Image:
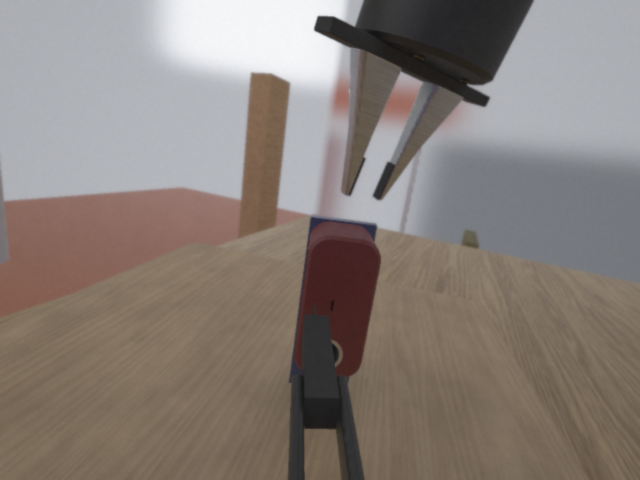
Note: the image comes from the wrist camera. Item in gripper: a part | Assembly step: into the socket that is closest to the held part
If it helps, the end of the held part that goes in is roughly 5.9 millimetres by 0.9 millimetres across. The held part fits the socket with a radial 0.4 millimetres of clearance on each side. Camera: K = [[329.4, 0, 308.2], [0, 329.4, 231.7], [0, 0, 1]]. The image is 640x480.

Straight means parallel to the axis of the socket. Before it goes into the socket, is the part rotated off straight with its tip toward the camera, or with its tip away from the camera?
It's rotated with its tip toward the camera.
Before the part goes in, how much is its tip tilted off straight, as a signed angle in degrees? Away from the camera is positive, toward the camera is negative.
-5°
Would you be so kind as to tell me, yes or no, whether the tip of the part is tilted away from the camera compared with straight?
No
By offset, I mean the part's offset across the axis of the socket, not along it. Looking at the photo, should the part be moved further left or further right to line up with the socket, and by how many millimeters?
Further right, 10 mm
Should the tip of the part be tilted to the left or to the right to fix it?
The tip should be tilted to the right.
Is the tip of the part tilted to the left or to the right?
The tip is tilted to the left.
